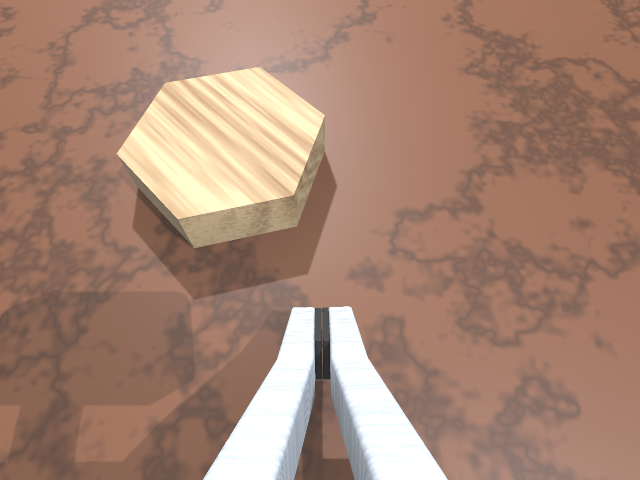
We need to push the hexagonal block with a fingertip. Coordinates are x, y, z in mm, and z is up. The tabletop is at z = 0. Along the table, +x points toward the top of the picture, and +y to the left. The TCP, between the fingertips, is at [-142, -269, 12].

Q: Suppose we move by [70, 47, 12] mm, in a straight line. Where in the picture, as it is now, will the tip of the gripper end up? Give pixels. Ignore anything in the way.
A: [177, 106]

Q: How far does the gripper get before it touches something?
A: About 41 mm
